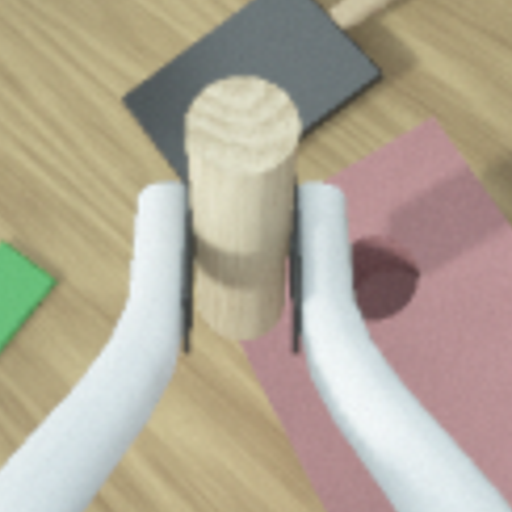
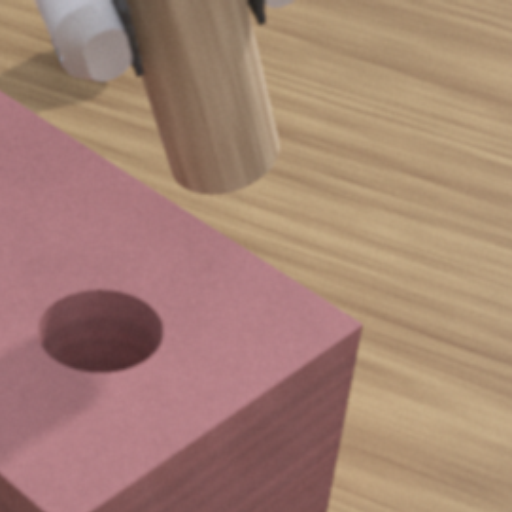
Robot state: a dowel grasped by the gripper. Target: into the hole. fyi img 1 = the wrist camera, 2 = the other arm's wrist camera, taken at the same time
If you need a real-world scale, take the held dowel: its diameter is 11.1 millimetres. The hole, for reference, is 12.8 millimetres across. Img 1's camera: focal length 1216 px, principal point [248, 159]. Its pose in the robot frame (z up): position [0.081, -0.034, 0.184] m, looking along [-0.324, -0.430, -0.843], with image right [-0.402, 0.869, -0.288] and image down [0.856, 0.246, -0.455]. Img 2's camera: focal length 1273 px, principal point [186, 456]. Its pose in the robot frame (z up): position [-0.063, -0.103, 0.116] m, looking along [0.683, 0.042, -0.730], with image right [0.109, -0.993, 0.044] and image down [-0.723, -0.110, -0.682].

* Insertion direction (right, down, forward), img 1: [0.29, 0.45, 0.84]
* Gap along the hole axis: 13.6 mm
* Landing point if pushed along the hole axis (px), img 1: [270, 335]
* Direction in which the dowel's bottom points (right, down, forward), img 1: [-0.01, 0.48, 0.88]
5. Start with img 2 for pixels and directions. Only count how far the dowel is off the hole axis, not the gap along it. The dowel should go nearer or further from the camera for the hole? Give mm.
Nearer, 11.3 mm.
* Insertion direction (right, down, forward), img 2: [-0.04, 0.68, 0.73]
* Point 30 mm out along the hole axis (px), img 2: [98, 59]
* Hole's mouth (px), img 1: [373, 277]
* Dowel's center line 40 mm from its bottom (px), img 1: [242, 148]
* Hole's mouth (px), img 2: [100, 330]
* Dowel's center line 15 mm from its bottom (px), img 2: [189, 28]
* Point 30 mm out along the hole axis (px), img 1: [321, 182]
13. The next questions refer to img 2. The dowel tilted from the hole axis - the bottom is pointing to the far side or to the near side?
Far side
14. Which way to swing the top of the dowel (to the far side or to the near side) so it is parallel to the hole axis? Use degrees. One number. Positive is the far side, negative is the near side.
6.3
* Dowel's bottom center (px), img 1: [241, 300]
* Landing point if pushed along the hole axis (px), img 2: [216, 264]
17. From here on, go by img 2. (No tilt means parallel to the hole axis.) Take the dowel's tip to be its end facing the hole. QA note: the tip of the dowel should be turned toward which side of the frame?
Left
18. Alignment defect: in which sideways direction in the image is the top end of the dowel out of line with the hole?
Left
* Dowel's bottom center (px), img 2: [224, 156]
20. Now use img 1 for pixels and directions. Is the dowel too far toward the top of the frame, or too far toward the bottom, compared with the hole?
Too far toward the bottom
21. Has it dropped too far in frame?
Yes
